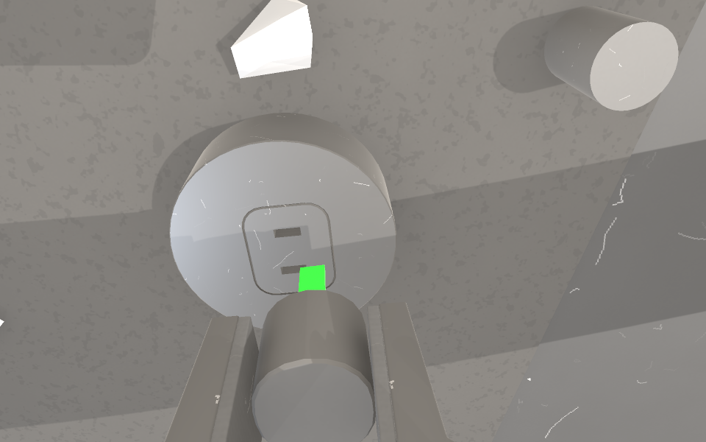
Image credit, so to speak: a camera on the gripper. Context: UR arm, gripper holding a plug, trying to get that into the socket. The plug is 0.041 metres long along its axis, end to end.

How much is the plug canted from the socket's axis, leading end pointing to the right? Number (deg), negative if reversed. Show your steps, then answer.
Leading end at (316, 288)
30 mm back along its center line: (315, 370)
If it were straight, that would be at (313, 376)
The difference has a component of 1.2 px to the right
At about 4.76 px/mm, that's 1.2 / 4.76 = 0.3 mm
Its back end leans asin(0.3 / 30) = 1° that way, so its leading end points to the left
Answer: -1

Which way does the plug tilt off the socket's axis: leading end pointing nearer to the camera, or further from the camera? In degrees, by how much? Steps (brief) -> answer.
If it were straight, the plug would be seen about 38° from end-on
It's seen about 35° from end-on
Its back end leans 38 - 35 = 3° nearer to the camera, so its leading end points further from the camera
Answer: 3° further

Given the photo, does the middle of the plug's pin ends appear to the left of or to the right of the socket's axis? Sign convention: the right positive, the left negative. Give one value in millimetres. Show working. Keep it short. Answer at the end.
Leading end at (316, 288), socket at (290, 251)
Gap along the axis ≈ 13.9 mm
Pushed straight in, it lands at (316, 258)
Its miss has a component of 26.6 px to the right
Scale that way ≈ 3.51 px/mm
Offset = 26.6 / 3.51 = 7.6 mm
Answer: +7.6

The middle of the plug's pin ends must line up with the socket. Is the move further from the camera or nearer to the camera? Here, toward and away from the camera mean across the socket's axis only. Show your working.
Leading end at (316, 288), socket at (290, 251)
Gap along the axis ≈ 13.9 mm
Pushed straight in, it lands at (316, 258)
Its miss has a component of 5.1 px further from the camera
Scale that way ≈ 2.9 px/mm
Offset = 5.1 / 2.9 = 1.8 mm
Answer: nearer

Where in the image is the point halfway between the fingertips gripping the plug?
(314, 349)

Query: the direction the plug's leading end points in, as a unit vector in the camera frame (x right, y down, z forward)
[-0.06, -0.45, 0.89]

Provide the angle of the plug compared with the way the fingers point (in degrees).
4

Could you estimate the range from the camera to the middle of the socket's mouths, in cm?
14.2 cm
